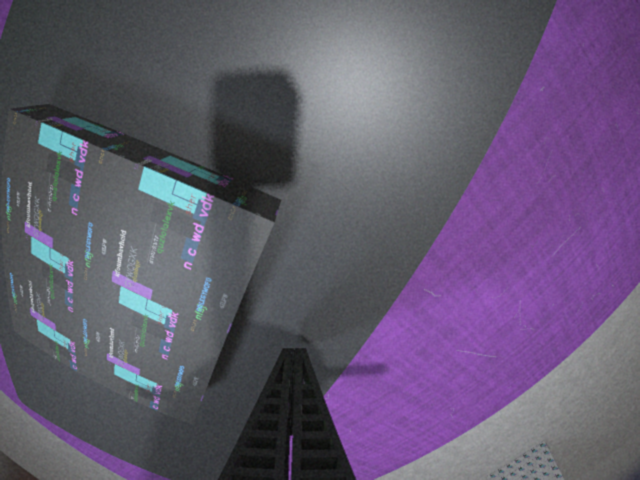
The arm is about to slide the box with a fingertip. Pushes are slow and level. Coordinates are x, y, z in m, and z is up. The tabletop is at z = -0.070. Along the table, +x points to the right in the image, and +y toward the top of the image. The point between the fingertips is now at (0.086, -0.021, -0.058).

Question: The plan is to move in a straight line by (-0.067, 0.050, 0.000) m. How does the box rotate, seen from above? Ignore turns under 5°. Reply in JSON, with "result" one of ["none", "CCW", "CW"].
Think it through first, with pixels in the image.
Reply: The push goes from (294, 357) to (141, 266).
In the image, it goes mostly left.
The center of mass is at (106, 281).
The push's line passes above the center of mass.
Pushing left, above the center of mass, turns it counterclockwise.
Answer: {"result": "CCW"}
